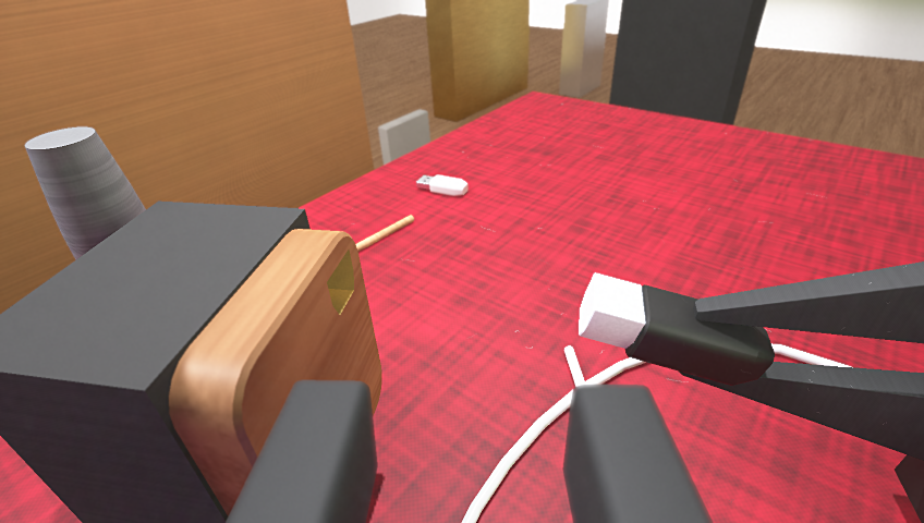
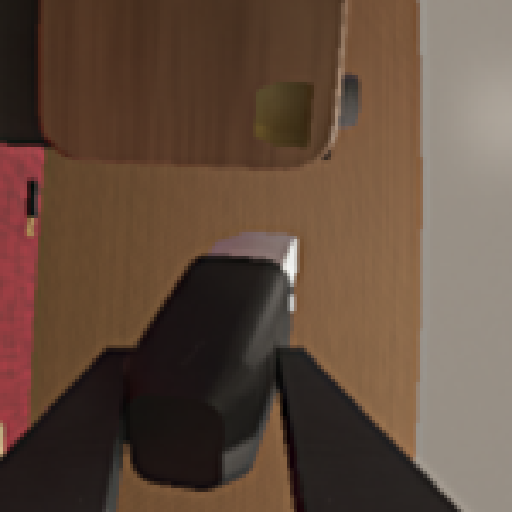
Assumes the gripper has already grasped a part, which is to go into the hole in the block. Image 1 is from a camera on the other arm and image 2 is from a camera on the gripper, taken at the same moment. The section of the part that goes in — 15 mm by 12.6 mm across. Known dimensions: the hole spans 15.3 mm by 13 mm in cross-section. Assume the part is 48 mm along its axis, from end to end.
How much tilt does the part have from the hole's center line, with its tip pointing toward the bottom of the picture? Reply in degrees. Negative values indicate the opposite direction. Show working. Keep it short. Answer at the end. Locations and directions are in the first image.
Tip at (586,306)
30 mm back along its center line: (694,336)
If it were straight, that would be at (703,316)
The difference has a component of 21.0 px toward the bottom of the picture
At about 3.75 px/mm, that's 21.0 / 3.75 = 5.6 mm
Its back end leans asin(5.6 / 30) = 11° that way, so its tip points toward the top of the picture
Final answer: -11
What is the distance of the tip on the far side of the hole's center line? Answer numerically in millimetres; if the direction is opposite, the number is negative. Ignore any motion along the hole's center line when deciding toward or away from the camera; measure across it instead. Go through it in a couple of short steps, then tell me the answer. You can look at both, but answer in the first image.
The first image: tip at (586,306), hole at (342,284)
The second image: tip at (254,275), hole at (283,114)
Let g be the gap along the axis, d the offset away from the first image's camera, and s the offset downward in the first image
s ≈ 0.9 mm
In the first image it looks 65.5 mm out along the axis: 0.92 g + 0.4 d = 65.5
In the second image it looks -12.8 mm across the axis (right is positive): -0.89 d - 0.46 s = -12.8
Solving: g = 65.1 mm, d = 13.9 mm
Final answer: 13.9
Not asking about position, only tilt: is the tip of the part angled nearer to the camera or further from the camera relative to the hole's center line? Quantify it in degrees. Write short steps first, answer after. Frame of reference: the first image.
If it were straight, the part would be seen about 94° from end-on
It's seen about 102° from end-on
Its back end leans 102 - 94 = 8° further from the camera, so its tip points nearer to the camera
Final answer: 8° nearer
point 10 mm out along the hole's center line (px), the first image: (378,286)
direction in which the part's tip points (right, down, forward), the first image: [-0.96, -0.26, 0.05]
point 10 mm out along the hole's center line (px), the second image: (287,125)
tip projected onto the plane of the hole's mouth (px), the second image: (239,155)
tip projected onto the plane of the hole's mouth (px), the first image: (361,288)
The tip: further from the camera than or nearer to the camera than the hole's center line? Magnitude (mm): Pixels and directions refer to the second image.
7.0 mm further
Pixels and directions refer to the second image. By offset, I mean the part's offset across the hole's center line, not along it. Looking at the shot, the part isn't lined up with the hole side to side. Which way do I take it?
Right
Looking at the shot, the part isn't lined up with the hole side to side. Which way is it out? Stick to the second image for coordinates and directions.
Left
